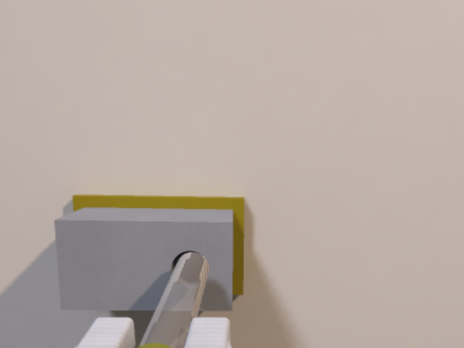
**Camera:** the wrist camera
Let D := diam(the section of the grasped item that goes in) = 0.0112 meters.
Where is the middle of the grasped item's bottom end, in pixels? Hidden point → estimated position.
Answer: (193, 267)
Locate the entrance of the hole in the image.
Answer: (190, 269)
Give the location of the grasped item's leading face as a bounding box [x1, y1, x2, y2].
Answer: [178, 253, 207, 281]
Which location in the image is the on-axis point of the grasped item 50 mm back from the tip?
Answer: (174, 320)
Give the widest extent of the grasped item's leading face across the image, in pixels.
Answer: 30 px
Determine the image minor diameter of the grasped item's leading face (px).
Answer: 28 px
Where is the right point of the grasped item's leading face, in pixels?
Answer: (207, 267)
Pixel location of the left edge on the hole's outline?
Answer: (171, 269)
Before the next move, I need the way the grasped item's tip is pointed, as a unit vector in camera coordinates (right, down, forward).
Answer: [0.00, -0.37, 0.93]
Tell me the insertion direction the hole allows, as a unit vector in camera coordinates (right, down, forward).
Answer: [-0.04, -0.28, 0.96]
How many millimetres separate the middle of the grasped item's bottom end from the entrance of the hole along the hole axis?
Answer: Hard to tell from nearly end-on: about 4 to 27 mm. A side view would settle it.
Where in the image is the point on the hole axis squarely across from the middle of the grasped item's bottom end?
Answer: (188, 274)
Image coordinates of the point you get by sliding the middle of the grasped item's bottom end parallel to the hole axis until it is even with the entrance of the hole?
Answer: (194, 263)
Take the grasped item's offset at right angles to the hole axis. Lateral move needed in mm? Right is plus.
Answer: -2 mm
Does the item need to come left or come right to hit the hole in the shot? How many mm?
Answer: Left, 2 mm
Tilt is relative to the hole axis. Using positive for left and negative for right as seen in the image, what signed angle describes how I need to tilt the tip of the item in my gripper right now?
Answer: 2°
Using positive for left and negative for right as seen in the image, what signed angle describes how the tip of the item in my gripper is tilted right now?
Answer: -2°
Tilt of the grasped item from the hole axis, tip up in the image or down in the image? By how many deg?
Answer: up, 5°
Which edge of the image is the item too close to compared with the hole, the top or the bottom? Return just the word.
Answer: top
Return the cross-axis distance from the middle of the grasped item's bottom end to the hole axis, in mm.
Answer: 3 mm
